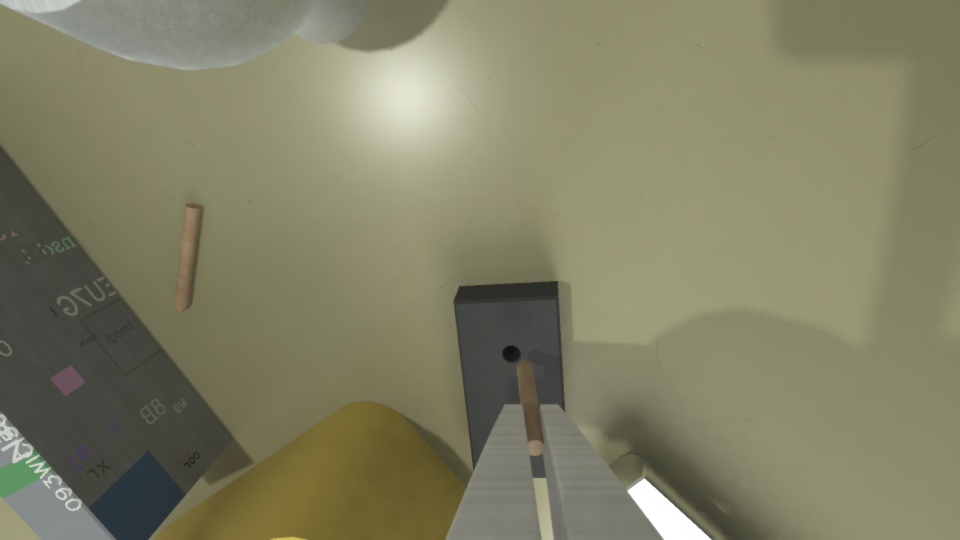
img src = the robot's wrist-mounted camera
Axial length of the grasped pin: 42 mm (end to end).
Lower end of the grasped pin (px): [523, 362]
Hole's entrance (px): [511, 354]
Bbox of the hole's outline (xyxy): [502, 345, 520, 362]
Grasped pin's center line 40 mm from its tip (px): [534, 442]
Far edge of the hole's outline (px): [510, 362]
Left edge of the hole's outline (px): [502, 353]
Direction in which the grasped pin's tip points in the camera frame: [0.00, -0.38, 0.92]
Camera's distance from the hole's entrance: 20.4 cm
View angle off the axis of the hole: 27°
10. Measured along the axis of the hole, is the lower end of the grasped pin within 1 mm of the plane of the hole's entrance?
No
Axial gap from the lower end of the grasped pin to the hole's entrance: 7.1 mm
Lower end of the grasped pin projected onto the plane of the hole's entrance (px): [524, 352]
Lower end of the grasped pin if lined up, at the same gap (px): [510, 364]
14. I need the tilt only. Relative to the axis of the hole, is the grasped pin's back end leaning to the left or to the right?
Right
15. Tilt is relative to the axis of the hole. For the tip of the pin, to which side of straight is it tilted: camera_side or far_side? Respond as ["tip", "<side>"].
["tip", "camera_side"]
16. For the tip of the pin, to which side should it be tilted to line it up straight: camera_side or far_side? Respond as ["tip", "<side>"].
["tip", "far_side"]
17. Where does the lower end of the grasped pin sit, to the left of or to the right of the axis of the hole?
Right
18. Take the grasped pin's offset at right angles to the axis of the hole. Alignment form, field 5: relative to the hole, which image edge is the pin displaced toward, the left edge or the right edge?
Right edge
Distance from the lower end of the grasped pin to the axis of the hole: 4.5 mm
